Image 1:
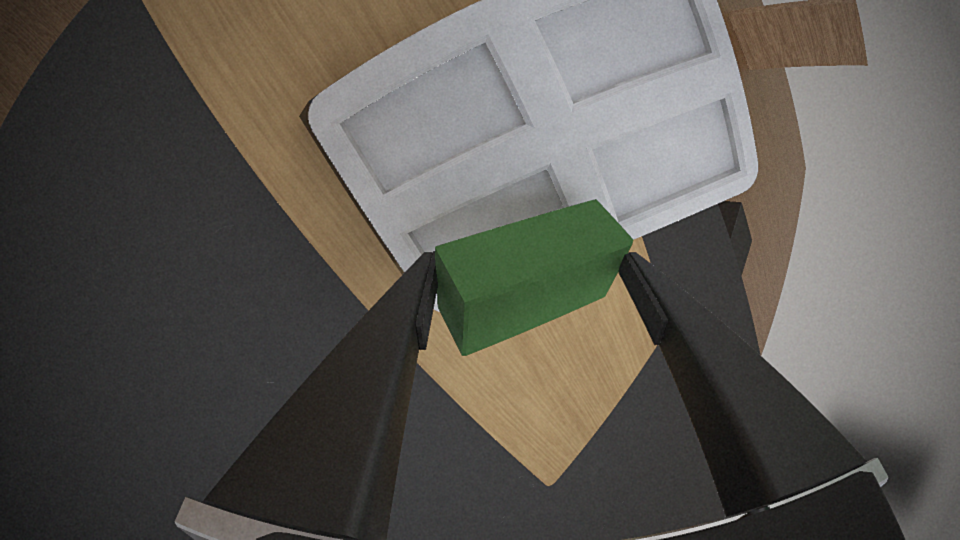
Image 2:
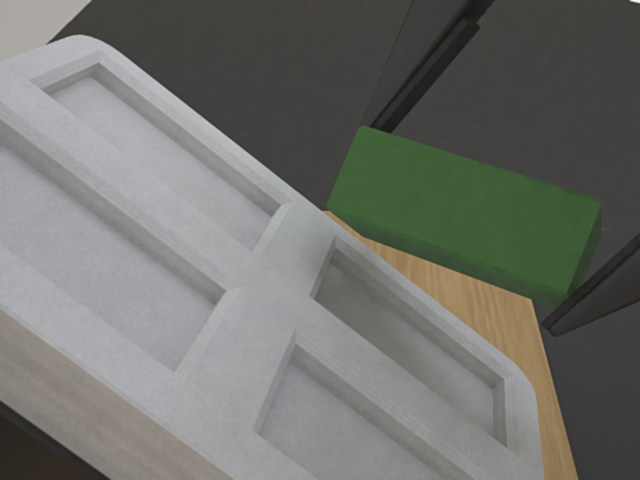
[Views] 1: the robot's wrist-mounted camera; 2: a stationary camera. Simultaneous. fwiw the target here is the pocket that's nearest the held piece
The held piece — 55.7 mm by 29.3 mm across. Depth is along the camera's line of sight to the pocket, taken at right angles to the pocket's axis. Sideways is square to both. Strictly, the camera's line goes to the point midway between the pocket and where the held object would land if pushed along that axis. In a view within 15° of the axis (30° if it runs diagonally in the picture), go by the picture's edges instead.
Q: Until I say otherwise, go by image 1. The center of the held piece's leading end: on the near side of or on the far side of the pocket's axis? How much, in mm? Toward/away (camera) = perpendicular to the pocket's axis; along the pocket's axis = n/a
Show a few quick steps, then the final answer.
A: Image 1: leading end at (516, 250), pocket at (492, 238)
Image 2: leading end at (449, 262), pocket at (421, 339)
Let g be the gap along the axis, d the offset away from image 1's camera, and s the offset to the right in image 1
s ≈ 7.7 mm
In image 1 it looks 4.2 mm out along the axis: 0.45 g + 0.89 d - 0.05 s = 4.2
In image 2 it looks 16.9 mm out along the axis: 0.91 g + 0.42 d + 0.02 s = 16.9
Solving: g = 20.9 mm, d = -5.4 mm
=> 5.4 mm to the near side
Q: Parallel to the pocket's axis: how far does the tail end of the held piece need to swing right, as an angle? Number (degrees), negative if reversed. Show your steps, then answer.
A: Leading end at (516, 250)
20 mm back along its center line: (548, 297)
If it were straight, that would be at (520, 285)
The difference has a component of 29.0 px right
At about 3.47 px/mm, that's 29.0 / 3.47 = 8.4 mm
Its tail end leans asin(8.4 / 20) = 25° that way, so its leading end points left
=> -25
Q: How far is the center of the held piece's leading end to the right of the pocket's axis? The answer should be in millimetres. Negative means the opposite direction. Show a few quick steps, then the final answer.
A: Leading end at (516, 250), pocket at (492, 238)
Gap along the axis ≈ 21.0 mm
Pushed straight in, it lands at (512, 223)
Its miss has a component of 20.5 px right
Scale that way ≈ 2.68 px/mm
Offset = 20.5 / 2.68 = 7.6 mm
=> 7.6
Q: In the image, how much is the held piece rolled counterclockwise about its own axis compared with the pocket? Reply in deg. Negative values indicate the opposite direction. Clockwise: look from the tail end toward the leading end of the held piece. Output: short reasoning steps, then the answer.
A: Across its leading end, its midline runs from (437, 276) to (581, 229)
Matched to the pocket, that would run from (446, 296) to (584, 206)
So it's rolled about 26° clockwise
=> -26
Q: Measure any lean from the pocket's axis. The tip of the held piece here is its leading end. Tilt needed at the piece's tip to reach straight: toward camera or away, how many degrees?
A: Away, 24°
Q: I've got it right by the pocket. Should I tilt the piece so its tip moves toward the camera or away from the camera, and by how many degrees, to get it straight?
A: Tip away from the camera, 24°
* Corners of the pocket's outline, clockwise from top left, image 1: (406, 235), (547, 170), (578, 242), (446, 296)
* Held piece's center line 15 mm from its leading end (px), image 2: (473, 203)
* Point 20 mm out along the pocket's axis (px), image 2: (476, 285)
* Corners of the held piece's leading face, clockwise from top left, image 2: (329, 211), (561, 295), (566, 312), (362, 236)
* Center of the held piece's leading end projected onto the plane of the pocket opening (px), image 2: (392, 321)
